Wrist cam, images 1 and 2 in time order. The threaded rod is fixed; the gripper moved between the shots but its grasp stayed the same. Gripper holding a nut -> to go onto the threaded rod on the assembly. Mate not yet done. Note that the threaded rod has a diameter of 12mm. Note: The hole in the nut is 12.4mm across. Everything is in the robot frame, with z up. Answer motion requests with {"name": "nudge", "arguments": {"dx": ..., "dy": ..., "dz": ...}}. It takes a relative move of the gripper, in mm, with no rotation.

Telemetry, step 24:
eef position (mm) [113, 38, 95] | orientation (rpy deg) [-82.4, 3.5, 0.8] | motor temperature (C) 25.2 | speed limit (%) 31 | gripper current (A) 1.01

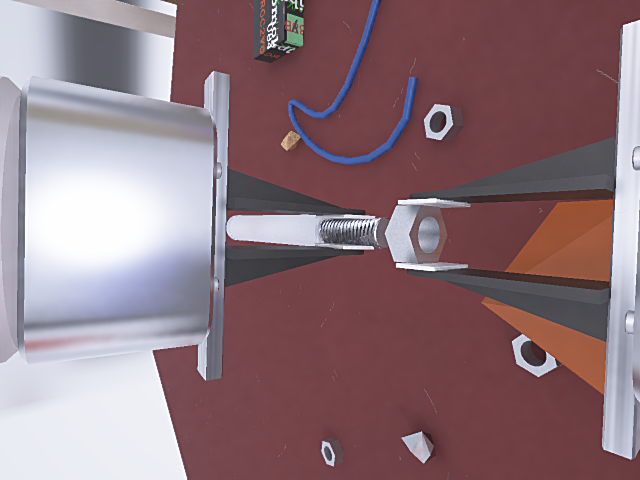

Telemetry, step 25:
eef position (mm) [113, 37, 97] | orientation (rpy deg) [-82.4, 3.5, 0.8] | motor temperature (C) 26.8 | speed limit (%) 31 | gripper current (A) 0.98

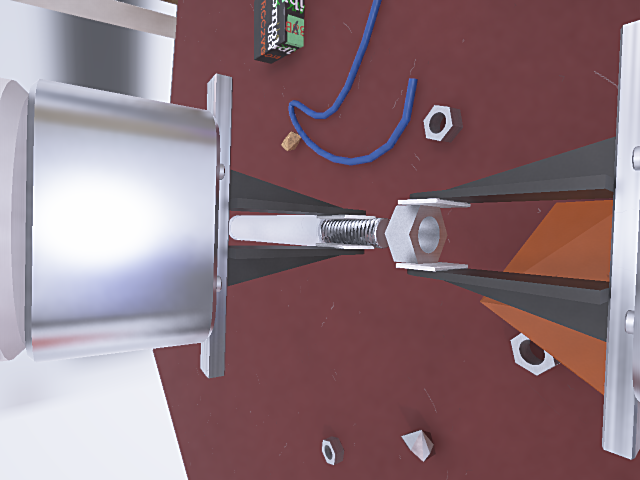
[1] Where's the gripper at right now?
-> [113, 37, 97]
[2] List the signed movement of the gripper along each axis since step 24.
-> [0, -1, 2]
